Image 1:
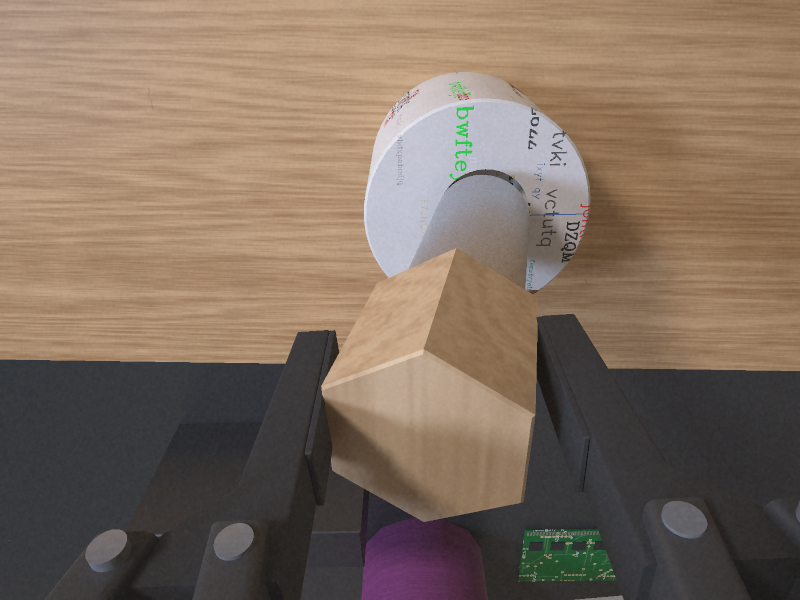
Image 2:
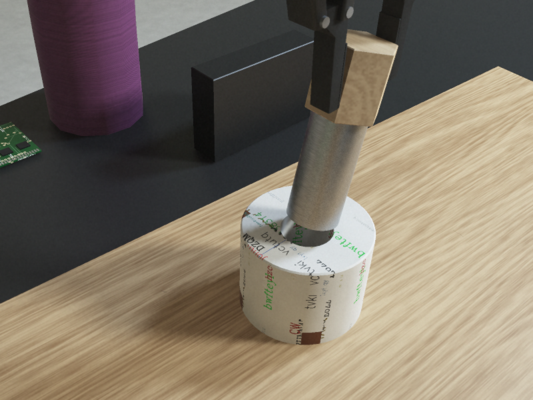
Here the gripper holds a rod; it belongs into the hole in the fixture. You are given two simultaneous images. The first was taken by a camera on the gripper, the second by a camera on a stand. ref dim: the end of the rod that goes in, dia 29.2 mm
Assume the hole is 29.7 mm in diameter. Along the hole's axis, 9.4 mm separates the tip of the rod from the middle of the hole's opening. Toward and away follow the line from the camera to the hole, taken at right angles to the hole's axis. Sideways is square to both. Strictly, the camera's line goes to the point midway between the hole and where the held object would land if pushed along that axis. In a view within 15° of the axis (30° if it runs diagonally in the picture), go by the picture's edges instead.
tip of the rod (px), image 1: [482, 220]
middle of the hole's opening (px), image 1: [482, 213]
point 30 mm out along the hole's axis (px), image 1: [496, 252]
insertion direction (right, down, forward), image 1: [0.00, -0.51, 0.86]
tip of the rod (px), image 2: [312, 215]
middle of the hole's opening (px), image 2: [307, 228]
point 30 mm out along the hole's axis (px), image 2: [311, 185]
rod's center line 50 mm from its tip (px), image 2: [335, 131]
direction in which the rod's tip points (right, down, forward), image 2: [-0.20, 0.85, 0.49]
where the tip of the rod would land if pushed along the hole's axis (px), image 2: [311, 228]
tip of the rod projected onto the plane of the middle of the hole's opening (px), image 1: [478, 209]
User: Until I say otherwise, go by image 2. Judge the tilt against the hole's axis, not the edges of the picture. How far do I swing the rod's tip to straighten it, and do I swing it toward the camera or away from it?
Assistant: 10°, away from the camera
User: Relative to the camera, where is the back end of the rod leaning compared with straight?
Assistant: Away from the camera
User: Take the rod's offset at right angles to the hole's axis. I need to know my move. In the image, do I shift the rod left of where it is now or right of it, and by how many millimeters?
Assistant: Left of it, 2 mm
